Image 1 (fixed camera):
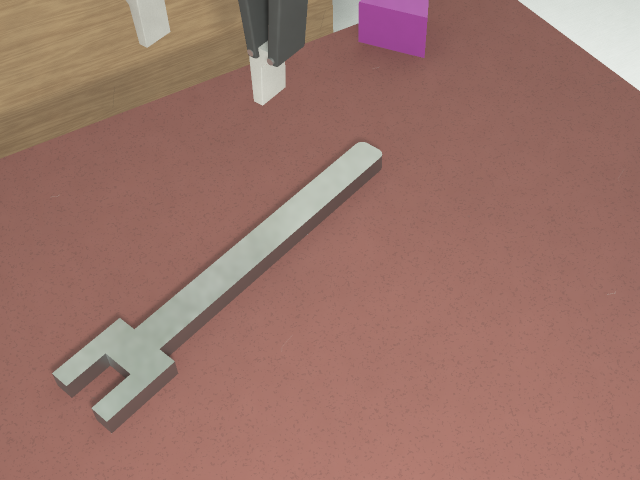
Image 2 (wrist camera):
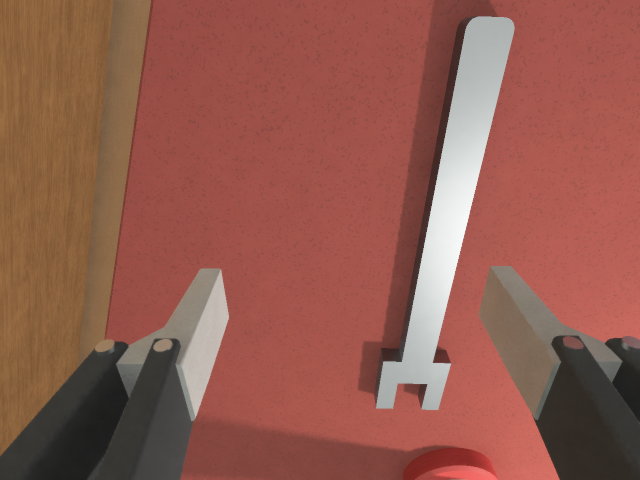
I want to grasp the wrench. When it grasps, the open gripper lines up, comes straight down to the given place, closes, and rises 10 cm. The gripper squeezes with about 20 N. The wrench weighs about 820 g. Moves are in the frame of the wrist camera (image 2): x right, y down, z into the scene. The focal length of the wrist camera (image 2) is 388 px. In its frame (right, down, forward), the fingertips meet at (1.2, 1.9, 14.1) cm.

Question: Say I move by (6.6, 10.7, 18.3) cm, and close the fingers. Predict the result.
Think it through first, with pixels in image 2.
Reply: Open fingertips: (357, 392) and (470, 391)
Their height above the table: 0.5 cm
Way in: clear.
The fingers overlap it by 0.9 cm from their tips.
Width at the pads: 5.2 cm
Once gripped, the pads press on it head-on.
Weight: about 820 g
Center of mass: (432, 277), 11.8 cm horizontally from the middle of where it's gripped
That's more twist than the pads can resist.
Answer: It swings in the fingers, since they grip too far from its center of mass.
